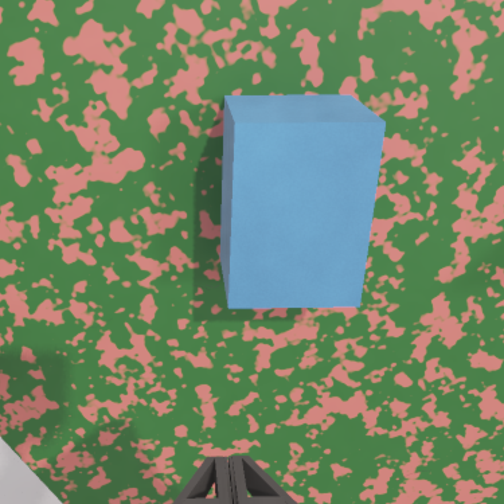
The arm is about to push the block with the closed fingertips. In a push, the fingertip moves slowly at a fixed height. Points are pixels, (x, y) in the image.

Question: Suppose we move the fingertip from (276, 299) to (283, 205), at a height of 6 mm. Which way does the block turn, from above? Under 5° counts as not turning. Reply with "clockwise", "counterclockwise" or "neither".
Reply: neither
